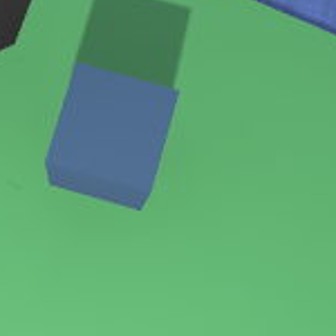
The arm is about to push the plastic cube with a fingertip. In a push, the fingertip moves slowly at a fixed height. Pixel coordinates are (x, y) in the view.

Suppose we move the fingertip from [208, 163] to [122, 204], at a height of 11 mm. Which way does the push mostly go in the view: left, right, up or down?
left

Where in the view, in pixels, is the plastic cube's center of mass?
[110, 140]

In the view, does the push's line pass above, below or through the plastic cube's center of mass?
Below it

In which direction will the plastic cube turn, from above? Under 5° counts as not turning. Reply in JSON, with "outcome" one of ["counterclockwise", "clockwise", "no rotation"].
{"outcome": "clockwise"}
